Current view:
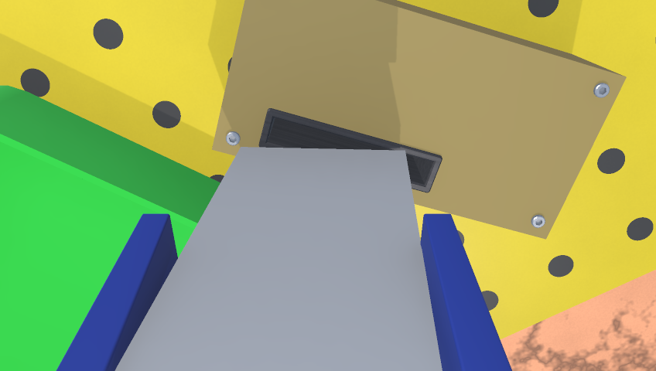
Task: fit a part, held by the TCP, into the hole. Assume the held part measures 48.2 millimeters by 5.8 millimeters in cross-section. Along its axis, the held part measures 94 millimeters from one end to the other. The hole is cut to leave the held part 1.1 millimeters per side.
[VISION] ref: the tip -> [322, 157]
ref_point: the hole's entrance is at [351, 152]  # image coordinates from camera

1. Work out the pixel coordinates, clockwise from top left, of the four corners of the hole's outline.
[273, 118], [433, 162], [424, 185], [267, 142]
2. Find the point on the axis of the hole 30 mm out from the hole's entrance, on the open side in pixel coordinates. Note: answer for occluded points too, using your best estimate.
[355, 191]
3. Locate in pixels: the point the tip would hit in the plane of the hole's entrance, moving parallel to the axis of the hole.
[322, 151]
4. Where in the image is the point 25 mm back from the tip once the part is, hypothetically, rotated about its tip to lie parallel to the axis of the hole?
[321, 191]
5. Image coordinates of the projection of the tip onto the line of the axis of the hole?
[351, 158]
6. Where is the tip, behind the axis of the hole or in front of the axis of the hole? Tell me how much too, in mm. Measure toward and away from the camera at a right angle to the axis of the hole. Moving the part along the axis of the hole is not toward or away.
1 mm in front
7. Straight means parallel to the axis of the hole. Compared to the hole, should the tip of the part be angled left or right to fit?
Left.
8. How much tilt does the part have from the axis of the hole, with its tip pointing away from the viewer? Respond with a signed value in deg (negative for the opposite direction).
-2
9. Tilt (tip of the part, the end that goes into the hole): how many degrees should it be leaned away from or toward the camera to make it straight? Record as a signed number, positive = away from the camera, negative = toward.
2°
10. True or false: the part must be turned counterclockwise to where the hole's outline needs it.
False
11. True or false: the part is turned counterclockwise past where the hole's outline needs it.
True
